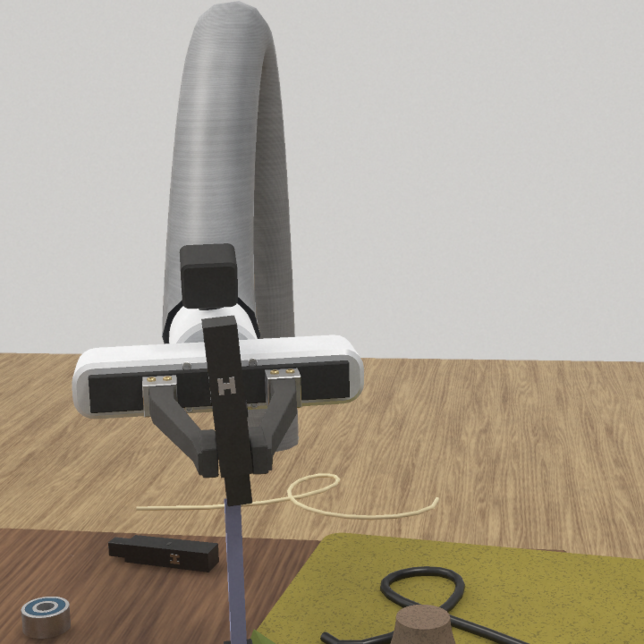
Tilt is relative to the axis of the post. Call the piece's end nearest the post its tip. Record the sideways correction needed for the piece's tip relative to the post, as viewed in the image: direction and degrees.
Left, 4°
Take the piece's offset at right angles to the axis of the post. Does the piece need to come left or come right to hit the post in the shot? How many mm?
Left, 3 mm
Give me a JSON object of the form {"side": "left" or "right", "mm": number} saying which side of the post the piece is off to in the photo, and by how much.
{"side": "right", "mm": 3}
